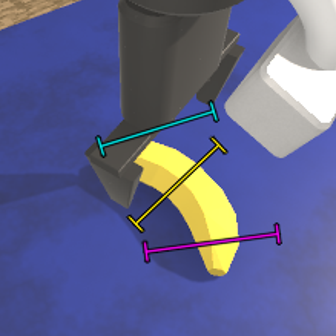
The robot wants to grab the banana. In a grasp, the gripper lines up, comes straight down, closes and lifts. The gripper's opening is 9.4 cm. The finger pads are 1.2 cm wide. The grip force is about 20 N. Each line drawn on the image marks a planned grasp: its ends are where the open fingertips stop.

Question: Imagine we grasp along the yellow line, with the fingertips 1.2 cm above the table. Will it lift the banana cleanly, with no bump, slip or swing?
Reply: Yes
